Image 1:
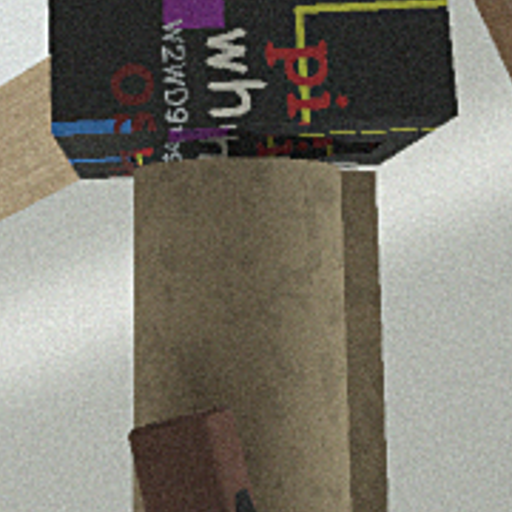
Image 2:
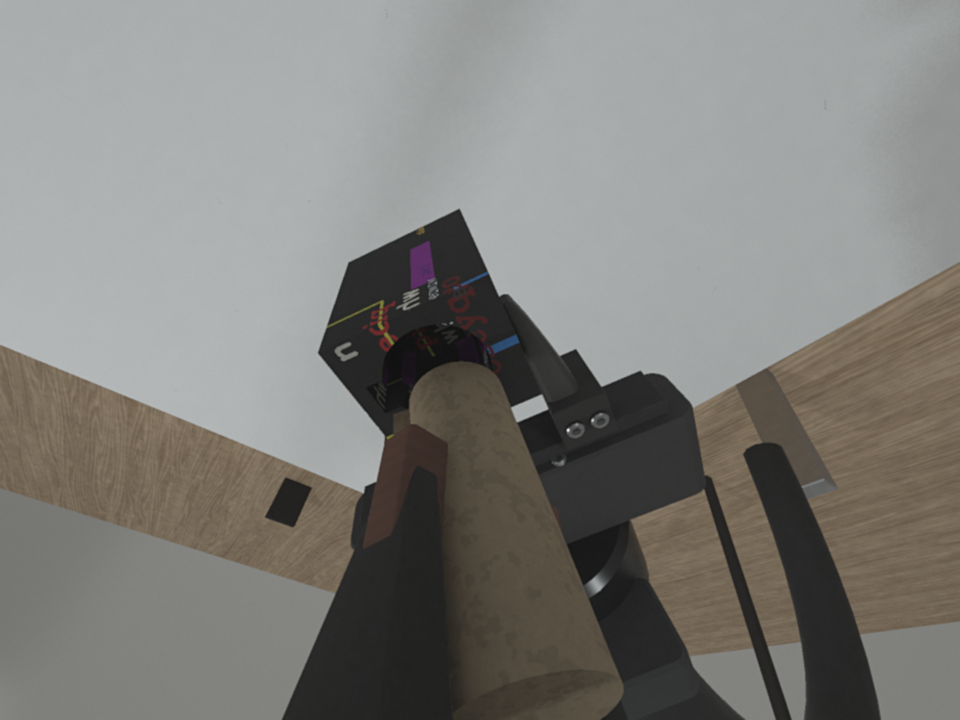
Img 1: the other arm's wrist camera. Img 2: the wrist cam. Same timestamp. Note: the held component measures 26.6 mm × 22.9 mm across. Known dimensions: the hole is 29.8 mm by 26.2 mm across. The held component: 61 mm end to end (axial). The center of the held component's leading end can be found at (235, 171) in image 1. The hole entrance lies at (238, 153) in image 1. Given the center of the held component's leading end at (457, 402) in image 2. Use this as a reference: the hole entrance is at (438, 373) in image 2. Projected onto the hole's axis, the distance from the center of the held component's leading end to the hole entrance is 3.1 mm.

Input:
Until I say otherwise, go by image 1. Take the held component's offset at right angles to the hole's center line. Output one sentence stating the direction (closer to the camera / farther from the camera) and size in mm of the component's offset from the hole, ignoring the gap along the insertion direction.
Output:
The component is 7.8 mm closer to the camera.

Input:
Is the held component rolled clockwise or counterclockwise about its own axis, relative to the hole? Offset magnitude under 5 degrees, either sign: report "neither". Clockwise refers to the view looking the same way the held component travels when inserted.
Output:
clockwise

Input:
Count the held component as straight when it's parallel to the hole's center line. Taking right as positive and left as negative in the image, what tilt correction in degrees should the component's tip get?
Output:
-3°

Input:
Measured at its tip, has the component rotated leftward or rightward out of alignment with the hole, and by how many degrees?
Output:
Rightward, 3°

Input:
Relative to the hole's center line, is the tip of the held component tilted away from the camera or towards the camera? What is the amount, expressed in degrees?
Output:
0 degrees

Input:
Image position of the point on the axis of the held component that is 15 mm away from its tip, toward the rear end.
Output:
(237, 307)

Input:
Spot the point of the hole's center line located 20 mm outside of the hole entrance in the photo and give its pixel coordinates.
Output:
(248, 323)

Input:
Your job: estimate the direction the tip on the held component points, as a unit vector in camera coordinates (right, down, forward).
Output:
[0.00, -0.99, 0.16]

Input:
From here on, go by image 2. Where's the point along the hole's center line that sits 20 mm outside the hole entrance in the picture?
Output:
(444, 431)

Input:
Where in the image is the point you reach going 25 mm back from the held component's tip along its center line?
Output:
(475, 481)

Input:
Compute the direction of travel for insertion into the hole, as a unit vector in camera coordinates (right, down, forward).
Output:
[-0.15, -0.54, 0.83]

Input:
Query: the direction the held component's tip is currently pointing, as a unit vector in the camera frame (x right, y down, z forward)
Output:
[-0.19, -0.52, 0.83]

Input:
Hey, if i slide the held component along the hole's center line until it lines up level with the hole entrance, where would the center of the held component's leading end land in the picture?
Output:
(456, 394)

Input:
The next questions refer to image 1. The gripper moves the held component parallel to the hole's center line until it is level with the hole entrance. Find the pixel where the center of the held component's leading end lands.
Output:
(234, 144)

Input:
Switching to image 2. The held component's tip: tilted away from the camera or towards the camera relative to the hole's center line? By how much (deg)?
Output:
1 degree away

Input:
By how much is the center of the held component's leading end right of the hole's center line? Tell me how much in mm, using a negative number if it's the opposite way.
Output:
+3.6

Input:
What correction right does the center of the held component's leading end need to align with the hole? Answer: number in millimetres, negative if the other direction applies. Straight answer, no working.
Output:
-3.6
